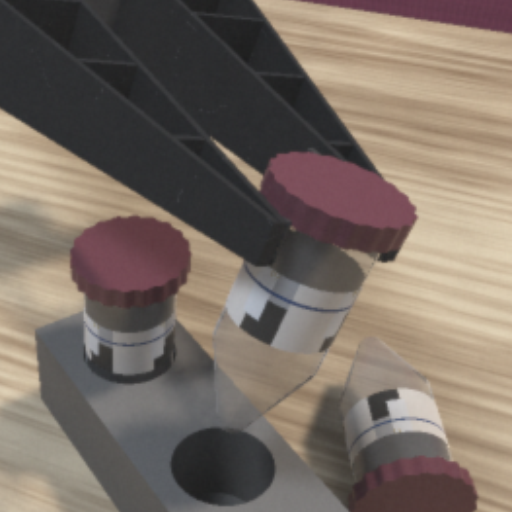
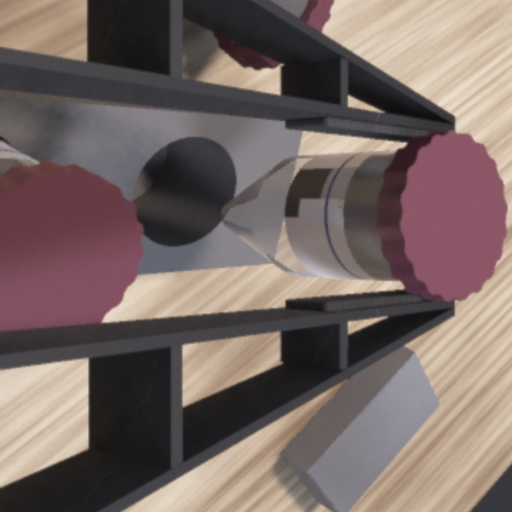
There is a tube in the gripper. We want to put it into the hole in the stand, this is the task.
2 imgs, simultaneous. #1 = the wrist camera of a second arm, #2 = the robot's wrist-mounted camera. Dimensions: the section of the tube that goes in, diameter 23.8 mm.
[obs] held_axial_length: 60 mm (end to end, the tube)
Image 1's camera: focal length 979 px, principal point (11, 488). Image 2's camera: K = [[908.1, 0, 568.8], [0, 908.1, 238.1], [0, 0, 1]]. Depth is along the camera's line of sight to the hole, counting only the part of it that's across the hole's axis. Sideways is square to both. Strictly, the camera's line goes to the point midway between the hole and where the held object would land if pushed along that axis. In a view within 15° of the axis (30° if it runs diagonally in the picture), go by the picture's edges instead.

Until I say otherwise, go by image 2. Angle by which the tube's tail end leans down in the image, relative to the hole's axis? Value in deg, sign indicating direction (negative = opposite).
-18

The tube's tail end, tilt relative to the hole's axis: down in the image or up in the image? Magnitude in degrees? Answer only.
18° up

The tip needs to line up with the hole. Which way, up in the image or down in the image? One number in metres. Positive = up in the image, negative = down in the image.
-0.0003

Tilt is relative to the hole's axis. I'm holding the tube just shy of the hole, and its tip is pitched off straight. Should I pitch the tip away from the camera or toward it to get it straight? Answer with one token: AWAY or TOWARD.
TOWARD

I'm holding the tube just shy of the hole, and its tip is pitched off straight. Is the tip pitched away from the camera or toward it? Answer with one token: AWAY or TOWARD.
AWAY
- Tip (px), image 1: (229, 425)
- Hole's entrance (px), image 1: (222, 465)
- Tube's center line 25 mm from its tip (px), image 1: (271, 336)
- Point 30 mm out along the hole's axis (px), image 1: (233, 377)
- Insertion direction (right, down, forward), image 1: [0.09, 0.62, 0.78]
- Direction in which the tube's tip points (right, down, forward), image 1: [-0.22, 0.72, 0.66]
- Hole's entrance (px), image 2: (186, 192)
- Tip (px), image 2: (233, 215)
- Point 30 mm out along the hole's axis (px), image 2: (277, 241)
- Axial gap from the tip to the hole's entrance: 0.0151 m
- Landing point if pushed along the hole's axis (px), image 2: (189, 192)
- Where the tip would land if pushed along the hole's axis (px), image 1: (224, 466)
